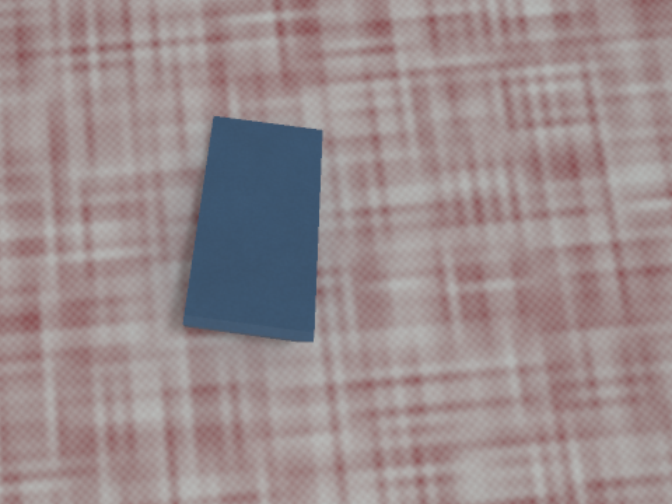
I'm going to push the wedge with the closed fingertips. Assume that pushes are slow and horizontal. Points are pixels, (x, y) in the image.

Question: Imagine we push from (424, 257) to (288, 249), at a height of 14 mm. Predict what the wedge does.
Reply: It slides along with almost no turn.
